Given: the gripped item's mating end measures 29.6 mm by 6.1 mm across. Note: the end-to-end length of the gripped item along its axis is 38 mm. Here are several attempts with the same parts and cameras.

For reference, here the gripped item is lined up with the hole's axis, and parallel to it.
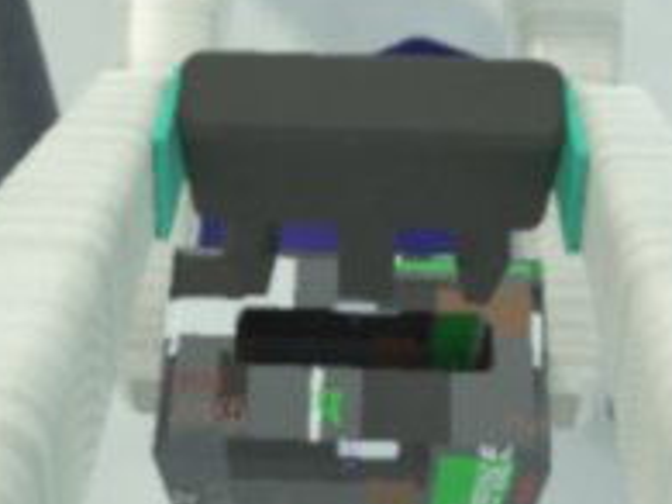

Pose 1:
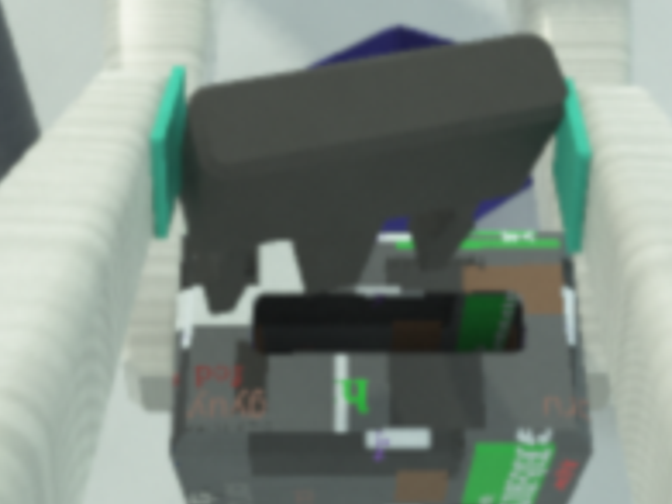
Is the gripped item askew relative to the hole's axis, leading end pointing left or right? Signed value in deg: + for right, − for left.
-9
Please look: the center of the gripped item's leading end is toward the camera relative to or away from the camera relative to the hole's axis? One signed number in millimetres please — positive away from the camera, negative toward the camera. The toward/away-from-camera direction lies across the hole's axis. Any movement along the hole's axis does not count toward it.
2.6
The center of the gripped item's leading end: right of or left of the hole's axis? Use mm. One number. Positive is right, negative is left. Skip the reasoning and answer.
-7.3
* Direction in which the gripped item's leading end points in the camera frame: [-0.15, 0.50, 0.85]

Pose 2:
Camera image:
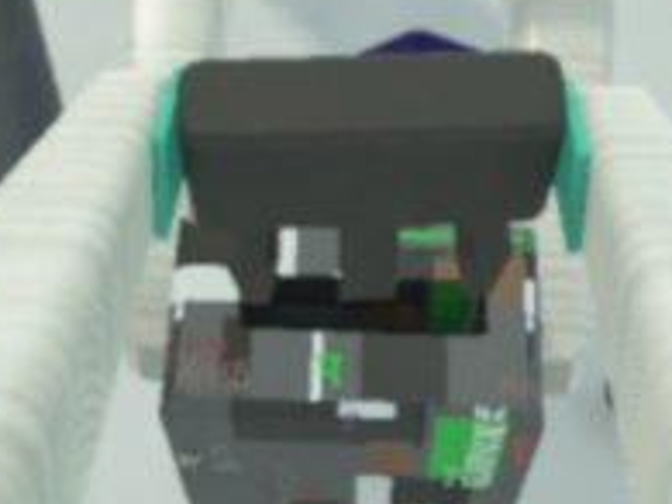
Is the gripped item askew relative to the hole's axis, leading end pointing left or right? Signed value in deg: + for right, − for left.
0
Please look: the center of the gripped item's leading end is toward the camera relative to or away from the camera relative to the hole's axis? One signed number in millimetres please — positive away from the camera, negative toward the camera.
-5.8
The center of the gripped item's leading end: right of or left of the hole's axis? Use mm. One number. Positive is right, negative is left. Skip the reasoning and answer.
0.2
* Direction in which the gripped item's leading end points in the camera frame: [0.00, 0.53, 0.85]

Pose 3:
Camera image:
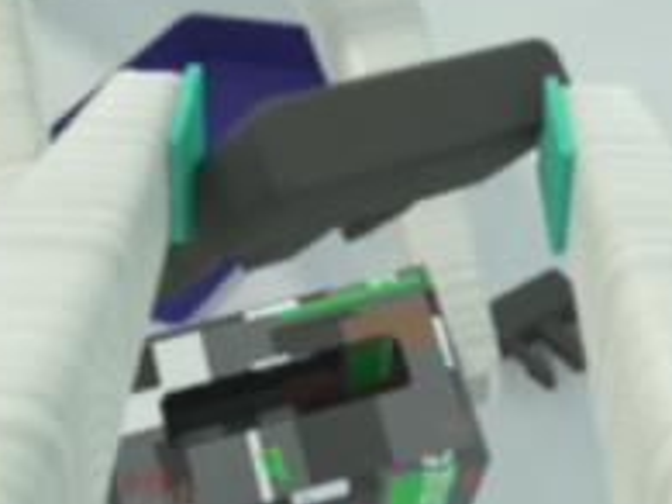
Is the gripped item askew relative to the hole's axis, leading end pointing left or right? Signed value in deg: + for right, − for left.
-25
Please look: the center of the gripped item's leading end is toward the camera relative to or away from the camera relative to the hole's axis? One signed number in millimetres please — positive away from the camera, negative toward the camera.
7.4
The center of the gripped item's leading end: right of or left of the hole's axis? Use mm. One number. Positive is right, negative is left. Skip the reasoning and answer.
-1.9
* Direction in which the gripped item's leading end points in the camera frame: [-0.45, 0.40, 0.80]

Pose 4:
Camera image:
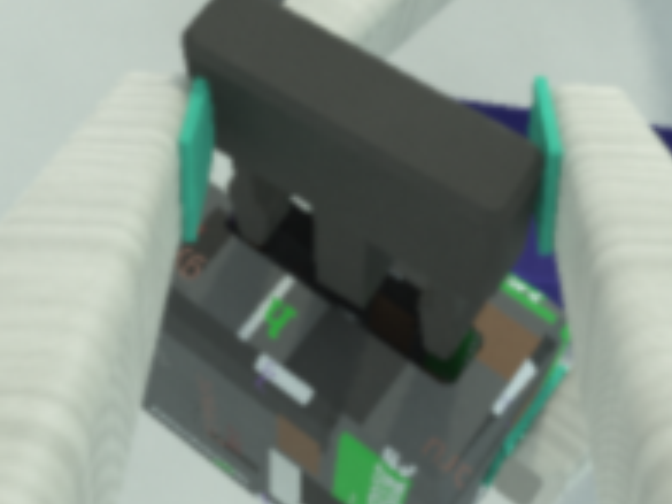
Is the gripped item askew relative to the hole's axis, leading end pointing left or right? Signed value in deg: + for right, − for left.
2
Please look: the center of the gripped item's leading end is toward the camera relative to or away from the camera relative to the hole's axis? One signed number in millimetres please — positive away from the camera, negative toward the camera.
0.4
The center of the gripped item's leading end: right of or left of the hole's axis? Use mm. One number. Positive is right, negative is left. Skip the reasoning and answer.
0.3
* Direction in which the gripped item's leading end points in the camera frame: [0.00, 0.53, 0.85]

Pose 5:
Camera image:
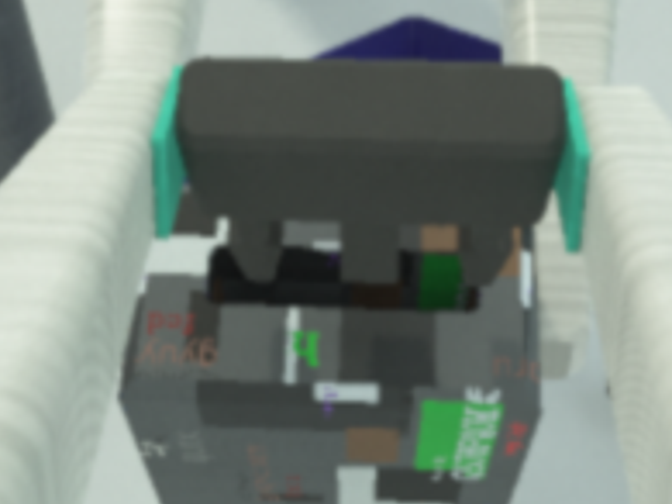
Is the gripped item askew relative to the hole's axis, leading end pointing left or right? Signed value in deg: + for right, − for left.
1
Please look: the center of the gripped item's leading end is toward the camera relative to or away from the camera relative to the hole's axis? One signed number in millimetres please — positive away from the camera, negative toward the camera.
-0.1
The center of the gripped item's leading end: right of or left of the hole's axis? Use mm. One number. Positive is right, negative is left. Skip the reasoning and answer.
2.9
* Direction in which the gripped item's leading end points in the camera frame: [0.02, 0.47, 0.88]

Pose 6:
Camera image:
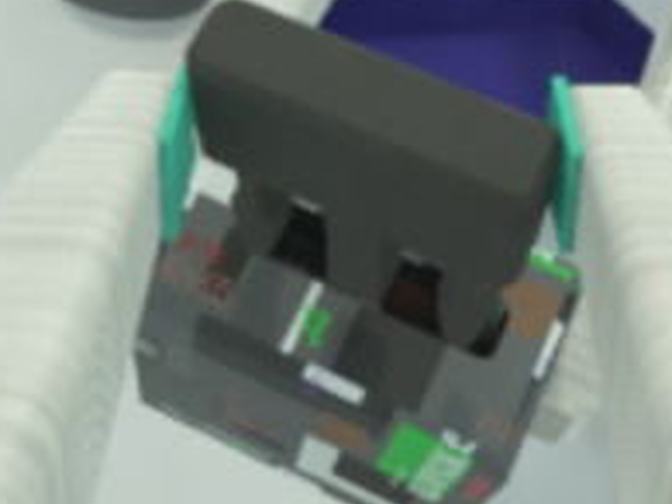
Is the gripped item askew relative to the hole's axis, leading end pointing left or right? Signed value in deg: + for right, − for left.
7
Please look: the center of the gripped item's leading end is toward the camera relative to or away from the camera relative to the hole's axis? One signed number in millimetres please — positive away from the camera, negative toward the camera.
-2.1
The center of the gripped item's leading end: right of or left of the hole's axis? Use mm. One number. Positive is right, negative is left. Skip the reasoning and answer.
-1.2
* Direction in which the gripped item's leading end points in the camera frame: [0.00, 0.53, 0.85]
